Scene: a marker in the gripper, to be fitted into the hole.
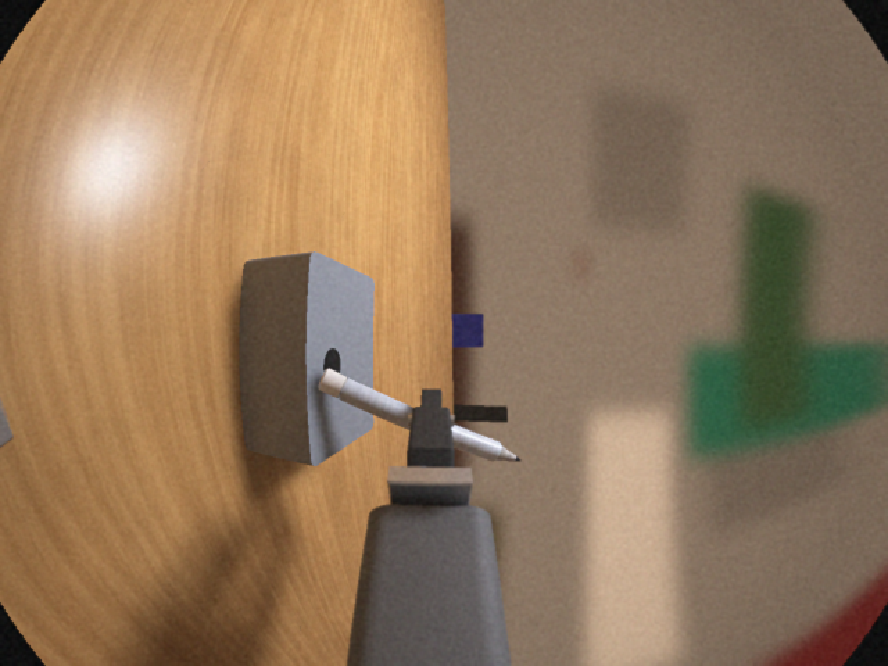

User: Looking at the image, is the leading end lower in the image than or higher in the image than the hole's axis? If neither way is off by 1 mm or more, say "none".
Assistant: lower
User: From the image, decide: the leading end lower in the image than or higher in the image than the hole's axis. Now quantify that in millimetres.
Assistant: lower, 6.4 mm
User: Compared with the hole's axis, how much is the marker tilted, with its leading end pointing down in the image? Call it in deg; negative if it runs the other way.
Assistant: -22.0
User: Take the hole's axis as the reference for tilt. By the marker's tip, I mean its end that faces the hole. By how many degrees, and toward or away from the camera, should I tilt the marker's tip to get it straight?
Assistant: 26.0 degrees, away from the camera.
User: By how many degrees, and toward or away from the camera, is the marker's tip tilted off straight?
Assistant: 26.0 degrees, toward the camera.
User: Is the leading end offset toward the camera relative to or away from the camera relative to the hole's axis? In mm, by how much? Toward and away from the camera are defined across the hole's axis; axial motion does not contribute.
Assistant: toward, 14.7 mm
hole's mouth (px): [332, 366]
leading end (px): [322, 378]
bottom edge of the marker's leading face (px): [318, 387]
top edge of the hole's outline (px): [333, 348]
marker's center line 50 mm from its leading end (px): [415, 420]
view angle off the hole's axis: 60.8 deg
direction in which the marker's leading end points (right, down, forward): [-0.88, -0.44, -0.21]
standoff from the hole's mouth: 2.7 mm
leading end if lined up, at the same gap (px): [337, 366]
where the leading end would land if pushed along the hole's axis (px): [317, 377]
